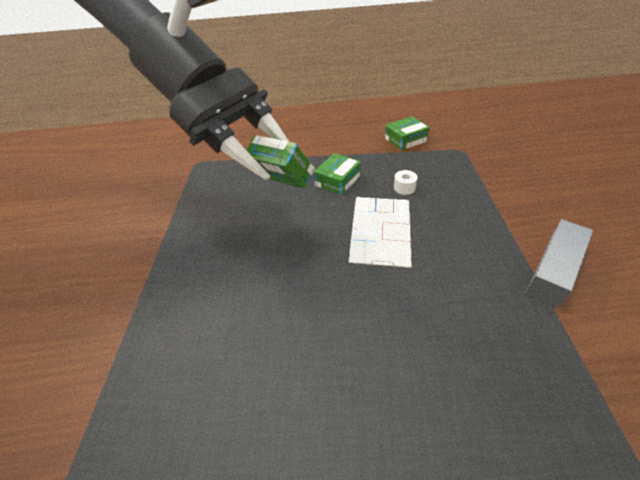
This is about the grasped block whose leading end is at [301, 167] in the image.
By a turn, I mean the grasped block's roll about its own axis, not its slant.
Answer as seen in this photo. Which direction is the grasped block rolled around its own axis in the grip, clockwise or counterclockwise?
counterclockwise
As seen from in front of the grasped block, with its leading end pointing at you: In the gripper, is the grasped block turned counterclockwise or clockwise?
counterclockwise
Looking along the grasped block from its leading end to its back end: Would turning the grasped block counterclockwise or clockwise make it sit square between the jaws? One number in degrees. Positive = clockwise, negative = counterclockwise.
+28
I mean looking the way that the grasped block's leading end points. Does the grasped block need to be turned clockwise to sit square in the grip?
no
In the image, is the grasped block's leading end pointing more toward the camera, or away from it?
toward
